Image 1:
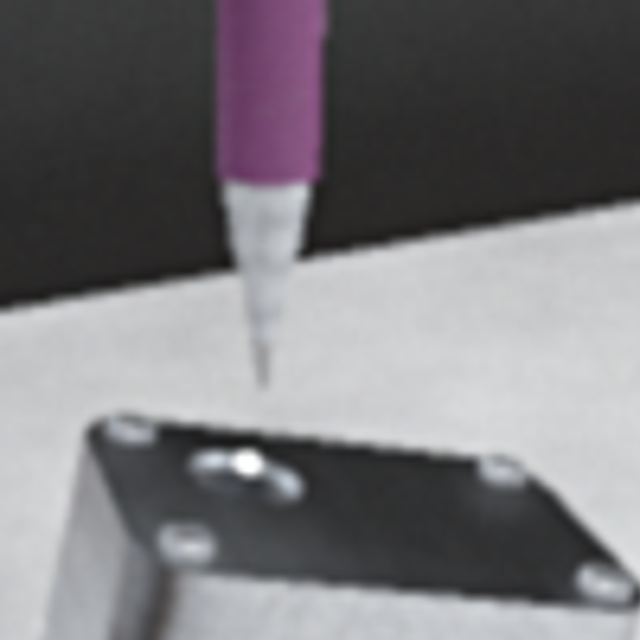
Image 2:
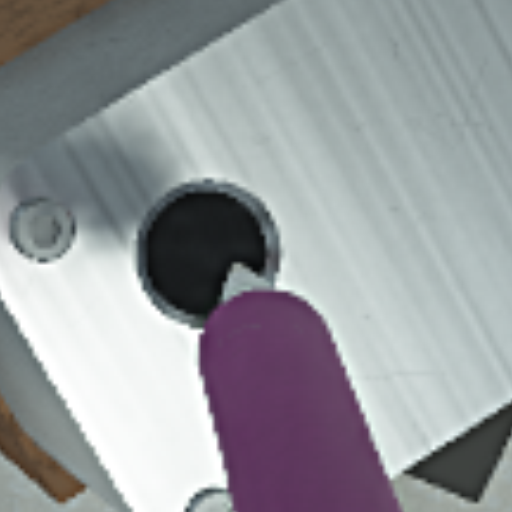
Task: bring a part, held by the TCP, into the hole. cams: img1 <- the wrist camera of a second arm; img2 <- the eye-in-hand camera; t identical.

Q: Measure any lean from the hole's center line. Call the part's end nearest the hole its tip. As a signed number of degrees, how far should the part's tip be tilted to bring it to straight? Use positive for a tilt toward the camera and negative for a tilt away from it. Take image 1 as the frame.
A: +7°
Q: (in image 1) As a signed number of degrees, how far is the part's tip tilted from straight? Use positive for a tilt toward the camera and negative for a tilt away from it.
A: -7°
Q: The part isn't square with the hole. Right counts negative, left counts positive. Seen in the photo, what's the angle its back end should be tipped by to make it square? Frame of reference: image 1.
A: -11°
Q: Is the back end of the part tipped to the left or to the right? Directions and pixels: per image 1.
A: left
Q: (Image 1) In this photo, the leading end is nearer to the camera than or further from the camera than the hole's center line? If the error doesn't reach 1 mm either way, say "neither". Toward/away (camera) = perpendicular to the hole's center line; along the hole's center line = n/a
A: neither
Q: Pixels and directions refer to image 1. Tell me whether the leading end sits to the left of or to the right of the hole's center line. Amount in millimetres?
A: Left, 0.2 mm
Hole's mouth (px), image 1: [244, 477]
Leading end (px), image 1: [263, 387]
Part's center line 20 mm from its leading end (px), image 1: [266, 204]
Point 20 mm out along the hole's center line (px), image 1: [286, 299]
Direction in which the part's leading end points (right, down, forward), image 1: [0.00, 0.91, 0.42]
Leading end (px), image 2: [237, 269]
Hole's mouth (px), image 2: [208, 254]
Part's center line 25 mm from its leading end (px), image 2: [267, 361]
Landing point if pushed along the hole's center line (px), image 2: [205, 255]
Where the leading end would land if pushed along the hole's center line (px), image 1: [242, 477]
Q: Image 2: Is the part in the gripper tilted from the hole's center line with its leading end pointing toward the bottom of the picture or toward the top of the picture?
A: Up
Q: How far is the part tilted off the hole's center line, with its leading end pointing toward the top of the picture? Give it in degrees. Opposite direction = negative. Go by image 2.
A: 12
